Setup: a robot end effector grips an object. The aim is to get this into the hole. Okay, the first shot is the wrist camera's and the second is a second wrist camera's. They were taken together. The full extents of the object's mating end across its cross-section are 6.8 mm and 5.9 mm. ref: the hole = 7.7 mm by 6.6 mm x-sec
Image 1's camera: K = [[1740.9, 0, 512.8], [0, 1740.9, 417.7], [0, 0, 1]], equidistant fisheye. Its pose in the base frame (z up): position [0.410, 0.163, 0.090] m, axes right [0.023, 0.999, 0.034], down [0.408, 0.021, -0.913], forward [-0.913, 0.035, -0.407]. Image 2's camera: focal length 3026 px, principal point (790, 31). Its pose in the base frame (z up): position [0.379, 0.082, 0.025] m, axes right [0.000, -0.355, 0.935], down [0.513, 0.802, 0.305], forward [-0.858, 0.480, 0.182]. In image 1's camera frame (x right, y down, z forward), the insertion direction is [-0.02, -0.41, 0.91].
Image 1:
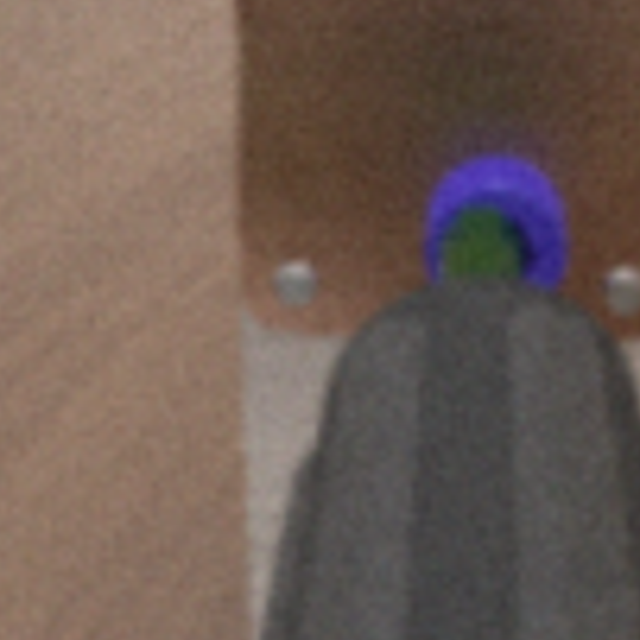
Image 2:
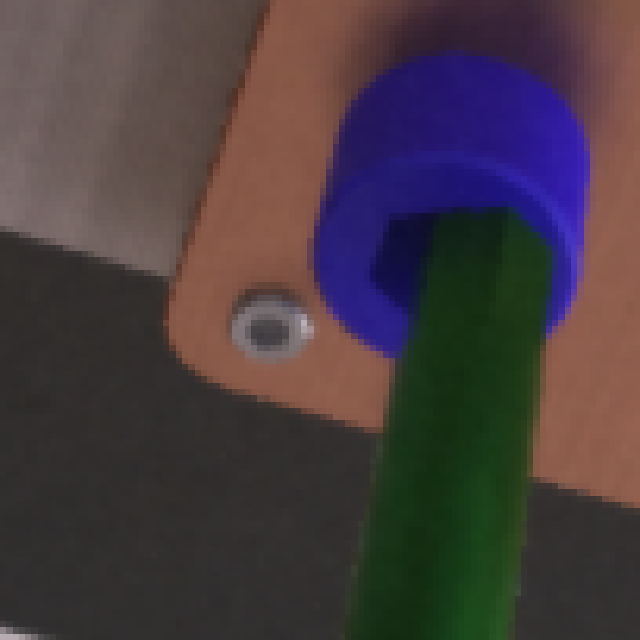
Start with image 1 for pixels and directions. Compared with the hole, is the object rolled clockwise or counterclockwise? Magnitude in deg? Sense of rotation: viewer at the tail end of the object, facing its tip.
0°

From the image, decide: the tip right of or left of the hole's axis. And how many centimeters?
left, 0.1 cm

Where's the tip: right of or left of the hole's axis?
left
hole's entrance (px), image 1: (496, 254)
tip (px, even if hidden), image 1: (479, 236)
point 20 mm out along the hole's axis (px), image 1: (500, 334)
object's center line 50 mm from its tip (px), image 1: (483, 486)
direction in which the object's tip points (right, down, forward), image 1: [-0.02, -0.41, 0.91]
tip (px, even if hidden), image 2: (487, 255)
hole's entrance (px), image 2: (444, 267)
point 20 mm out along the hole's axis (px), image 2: (398, 540)
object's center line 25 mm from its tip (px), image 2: (431, 604)
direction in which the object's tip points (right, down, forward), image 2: [0.01, -0.51, 0.86]
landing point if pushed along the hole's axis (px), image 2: (488, 253)
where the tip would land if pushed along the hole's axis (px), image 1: (479, 236)
